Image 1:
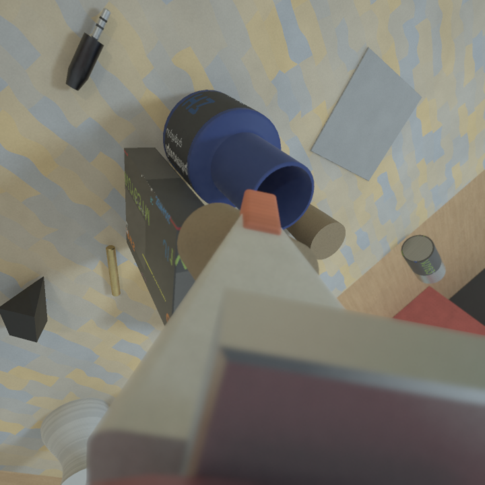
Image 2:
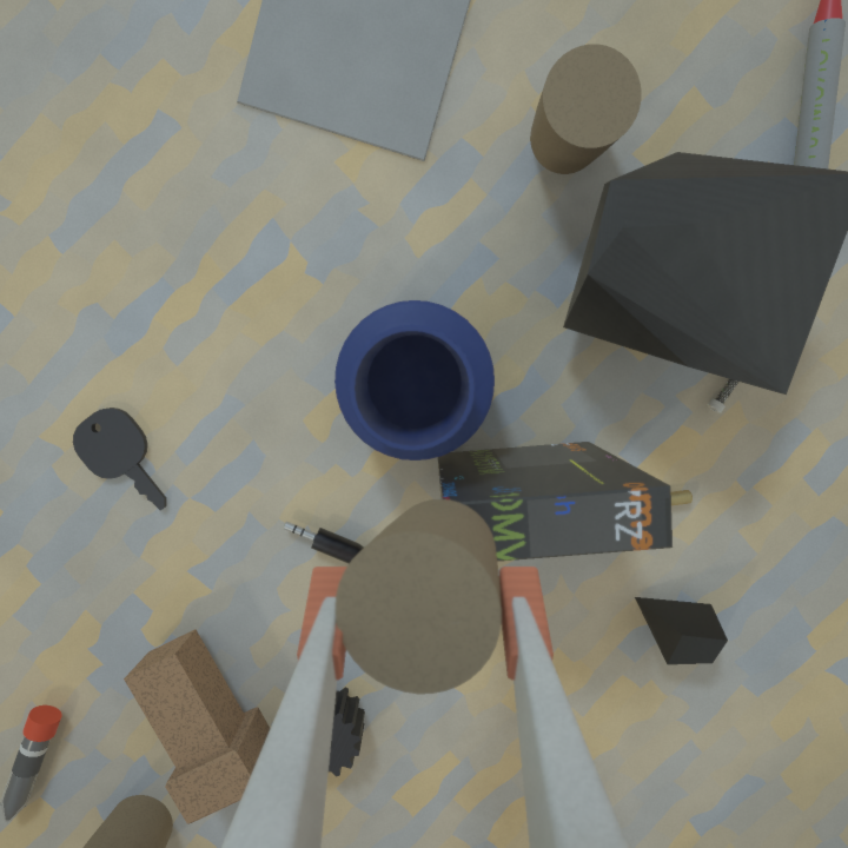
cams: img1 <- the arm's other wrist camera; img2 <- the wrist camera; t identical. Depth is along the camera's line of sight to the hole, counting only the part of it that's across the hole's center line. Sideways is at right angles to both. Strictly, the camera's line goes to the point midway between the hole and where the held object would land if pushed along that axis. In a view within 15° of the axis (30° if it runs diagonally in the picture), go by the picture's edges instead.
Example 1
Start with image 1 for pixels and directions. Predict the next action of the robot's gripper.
Swing the held bung's tail end 6.9° toward the bottom of the picture and 4.5° further from the camera, pivoting on its leading end. Move the held bung 31.2 mm toward the top of the picture and 27.3 mm further from the camera. Then push it straight in.
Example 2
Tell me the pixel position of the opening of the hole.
(283, 199)
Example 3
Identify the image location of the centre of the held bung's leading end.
(213, 238)
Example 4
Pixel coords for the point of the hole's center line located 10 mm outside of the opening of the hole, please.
(295, 209)
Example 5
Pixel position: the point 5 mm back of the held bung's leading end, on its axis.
(219, 244)
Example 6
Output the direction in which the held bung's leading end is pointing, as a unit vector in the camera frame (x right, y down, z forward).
[-0.50, -0.40, 0.77]
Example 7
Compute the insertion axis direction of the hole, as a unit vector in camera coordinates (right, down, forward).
[-0.46, -0.53, 0.71]
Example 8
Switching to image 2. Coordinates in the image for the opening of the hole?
(412, 388)
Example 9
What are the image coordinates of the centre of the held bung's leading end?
(441, 552)
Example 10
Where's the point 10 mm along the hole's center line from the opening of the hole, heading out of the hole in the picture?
(411, 391)
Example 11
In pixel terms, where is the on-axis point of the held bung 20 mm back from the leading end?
(430, 578)
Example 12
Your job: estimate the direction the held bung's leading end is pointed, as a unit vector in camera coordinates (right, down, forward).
[0.14, -0.11, 0.98]
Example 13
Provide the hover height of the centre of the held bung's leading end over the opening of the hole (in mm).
16.9
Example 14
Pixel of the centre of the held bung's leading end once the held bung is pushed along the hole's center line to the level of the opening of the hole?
(439, 534)
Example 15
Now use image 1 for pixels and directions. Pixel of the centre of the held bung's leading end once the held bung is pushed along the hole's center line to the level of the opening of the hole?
(196, 217)
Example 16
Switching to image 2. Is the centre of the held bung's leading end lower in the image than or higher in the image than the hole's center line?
lower
